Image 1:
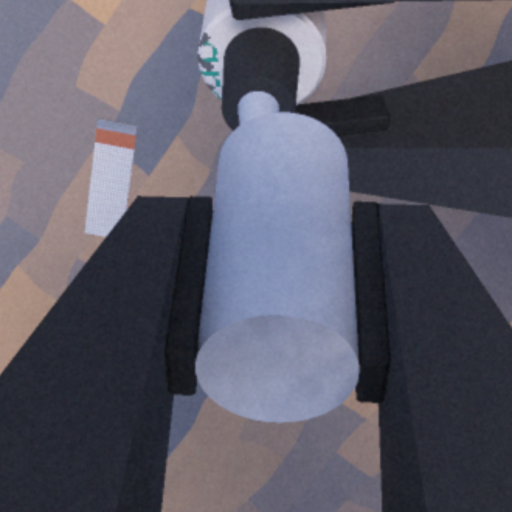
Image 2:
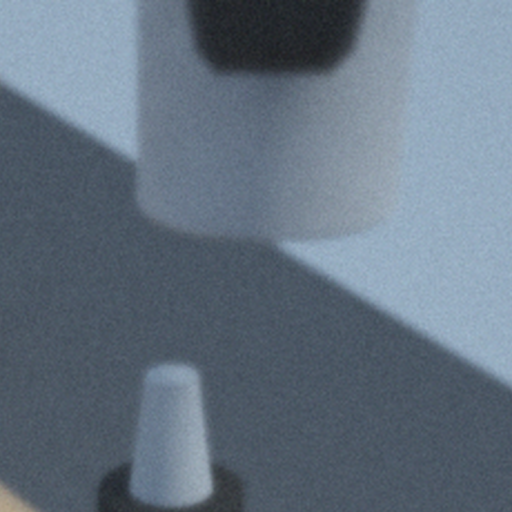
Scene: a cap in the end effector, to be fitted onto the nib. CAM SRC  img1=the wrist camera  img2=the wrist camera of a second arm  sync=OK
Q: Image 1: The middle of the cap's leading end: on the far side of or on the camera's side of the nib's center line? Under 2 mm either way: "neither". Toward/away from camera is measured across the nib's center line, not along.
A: camera's side
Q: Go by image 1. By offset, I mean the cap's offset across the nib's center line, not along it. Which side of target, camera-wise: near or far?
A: Near.
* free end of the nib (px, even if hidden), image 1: (255, 144)
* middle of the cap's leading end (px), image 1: (283, 165)
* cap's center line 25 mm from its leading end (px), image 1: (278, 331)
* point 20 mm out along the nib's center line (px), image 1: (248, 253)
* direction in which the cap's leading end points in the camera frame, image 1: [0.05, -0.68, 0.73]
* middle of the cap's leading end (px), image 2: (266, 206)
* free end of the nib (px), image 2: (171, 374)
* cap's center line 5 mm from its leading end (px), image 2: (270, 109)
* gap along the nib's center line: 1.12 cm
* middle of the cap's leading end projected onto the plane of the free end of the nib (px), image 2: (257, 397)
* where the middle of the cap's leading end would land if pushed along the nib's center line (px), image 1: (284, 108)
